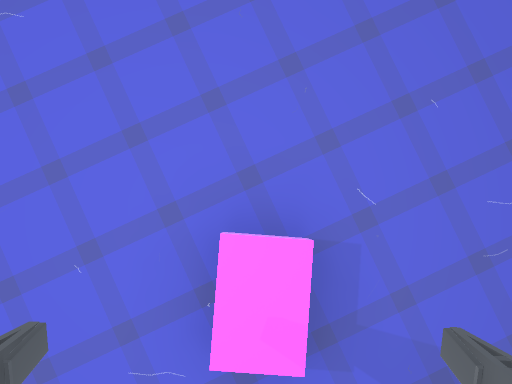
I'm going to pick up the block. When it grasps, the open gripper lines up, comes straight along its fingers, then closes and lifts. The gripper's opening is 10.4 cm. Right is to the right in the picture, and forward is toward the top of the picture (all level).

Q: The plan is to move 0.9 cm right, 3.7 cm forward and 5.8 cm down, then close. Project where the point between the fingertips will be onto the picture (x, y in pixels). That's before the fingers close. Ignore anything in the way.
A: [268, 205]

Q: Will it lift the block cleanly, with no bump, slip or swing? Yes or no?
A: No
